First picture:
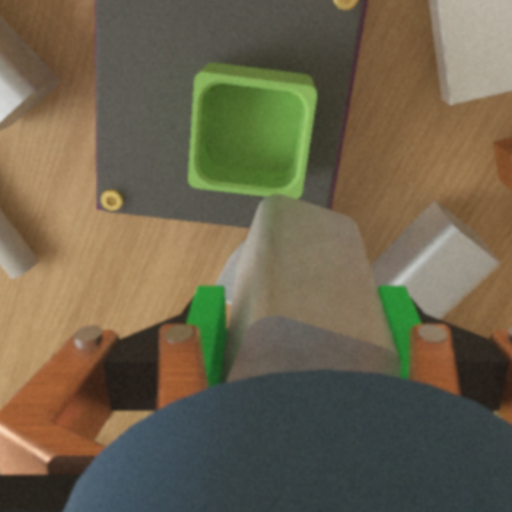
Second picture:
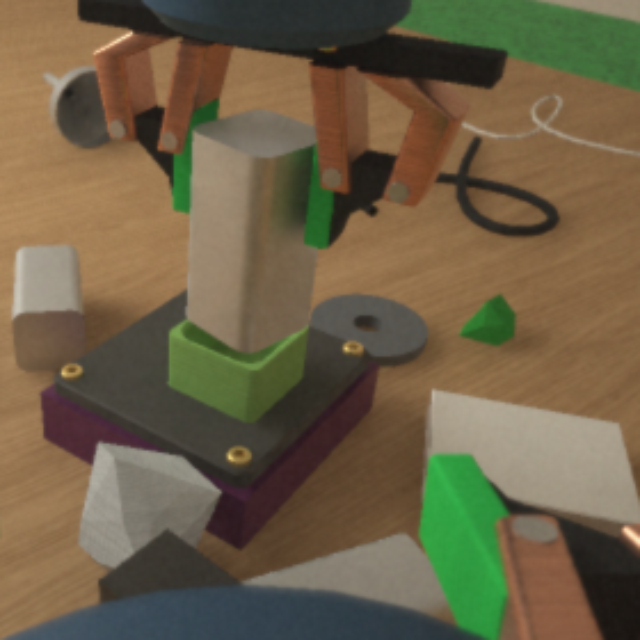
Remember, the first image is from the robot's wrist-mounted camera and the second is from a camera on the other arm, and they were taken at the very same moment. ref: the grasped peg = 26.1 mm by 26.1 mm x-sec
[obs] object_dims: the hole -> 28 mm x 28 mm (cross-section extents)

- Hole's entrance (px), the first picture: (250, 138)
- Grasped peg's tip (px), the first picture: (296, 249)
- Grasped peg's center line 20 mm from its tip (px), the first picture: (299, 291)
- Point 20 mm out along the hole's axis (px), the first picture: (245, 161)
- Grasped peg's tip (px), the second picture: (247, 318)
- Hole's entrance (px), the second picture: (239, 329)
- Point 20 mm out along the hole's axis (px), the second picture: (244, 272)
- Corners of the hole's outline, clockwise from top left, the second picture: (176, 332), (228, 296), (301, 325), (253, 365)
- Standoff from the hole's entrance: 20.5 mm
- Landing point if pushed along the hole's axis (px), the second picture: (242, 379)
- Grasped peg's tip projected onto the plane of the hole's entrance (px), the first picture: (295, 217)
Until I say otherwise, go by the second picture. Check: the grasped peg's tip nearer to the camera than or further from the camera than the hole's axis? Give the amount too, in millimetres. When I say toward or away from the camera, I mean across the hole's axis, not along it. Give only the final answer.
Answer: Nearer, 26.6 mm
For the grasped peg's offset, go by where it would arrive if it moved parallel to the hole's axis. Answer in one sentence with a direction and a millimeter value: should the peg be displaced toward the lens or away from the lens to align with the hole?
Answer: It should be displaced 26.6 mm away from the lens.
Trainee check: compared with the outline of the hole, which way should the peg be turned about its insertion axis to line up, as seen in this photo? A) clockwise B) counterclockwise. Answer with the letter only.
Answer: B
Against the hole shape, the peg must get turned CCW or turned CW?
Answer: CCW
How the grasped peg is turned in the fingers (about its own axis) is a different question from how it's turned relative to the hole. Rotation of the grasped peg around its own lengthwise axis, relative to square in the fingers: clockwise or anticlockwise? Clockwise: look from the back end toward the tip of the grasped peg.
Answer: Clockwise
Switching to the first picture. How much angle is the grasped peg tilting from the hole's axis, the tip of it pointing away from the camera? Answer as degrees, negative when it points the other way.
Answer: 0
